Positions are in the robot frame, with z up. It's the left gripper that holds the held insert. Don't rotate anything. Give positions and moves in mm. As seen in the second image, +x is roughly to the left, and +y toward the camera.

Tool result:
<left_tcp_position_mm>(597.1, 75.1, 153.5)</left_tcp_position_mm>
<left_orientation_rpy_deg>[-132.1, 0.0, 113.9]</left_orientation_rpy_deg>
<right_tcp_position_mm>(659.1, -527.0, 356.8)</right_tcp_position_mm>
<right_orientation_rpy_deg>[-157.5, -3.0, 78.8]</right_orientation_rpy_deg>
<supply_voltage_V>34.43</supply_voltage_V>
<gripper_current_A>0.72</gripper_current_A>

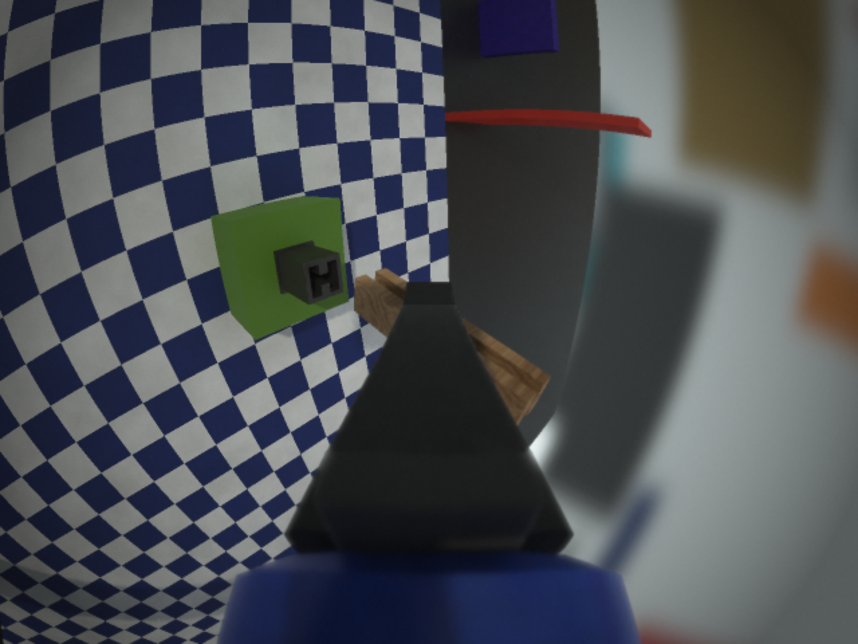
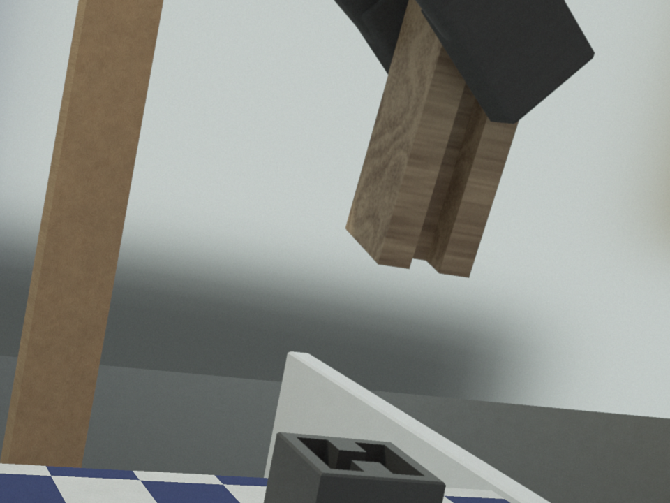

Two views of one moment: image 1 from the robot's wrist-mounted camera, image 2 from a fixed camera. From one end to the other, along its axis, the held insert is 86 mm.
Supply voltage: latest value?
34.43 V
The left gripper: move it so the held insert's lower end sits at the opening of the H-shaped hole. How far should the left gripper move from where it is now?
(1.2, 3.7, -35.7)
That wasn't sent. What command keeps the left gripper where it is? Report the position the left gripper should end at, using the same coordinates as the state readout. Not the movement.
(597.1, 75.1, 153.5)
